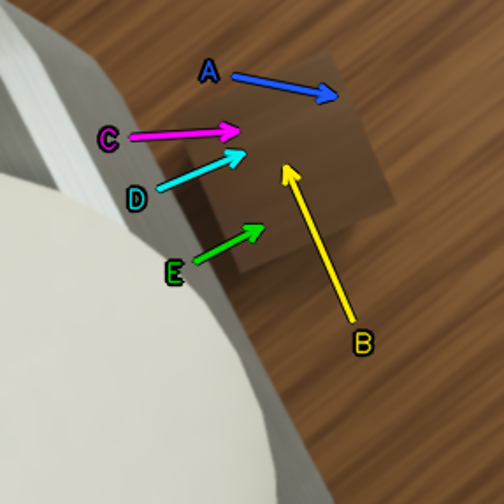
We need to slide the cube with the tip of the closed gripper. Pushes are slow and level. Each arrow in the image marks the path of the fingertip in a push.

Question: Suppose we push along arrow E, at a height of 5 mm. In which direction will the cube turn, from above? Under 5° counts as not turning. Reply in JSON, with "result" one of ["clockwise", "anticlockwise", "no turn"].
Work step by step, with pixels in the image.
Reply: The push goes from (196, 261) to (260, 227).
In the image, it goes mostly right.
The center of mass is at (285, 163).
The push's line passes below the center of mass.
Pushing right, below the center of mass, turns it counterclockwise.
Answer: {"result": "anticlockwise"}
